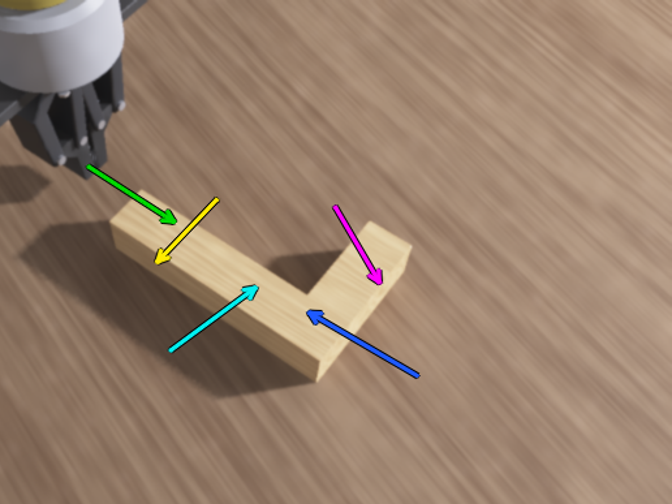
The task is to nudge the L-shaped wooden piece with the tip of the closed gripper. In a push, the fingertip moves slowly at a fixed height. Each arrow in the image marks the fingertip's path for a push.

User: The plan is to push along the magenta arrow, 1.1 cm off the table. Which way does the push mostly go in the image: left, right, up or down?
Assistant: down

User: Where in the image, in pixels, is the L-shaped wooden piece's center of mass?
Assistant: (265, 283)

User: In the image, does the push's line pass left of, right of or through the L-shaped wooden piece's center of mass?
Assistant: Right of it

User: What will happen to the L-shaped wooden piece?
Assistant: It slides, and turns clockwise by about 25° (seen from above).
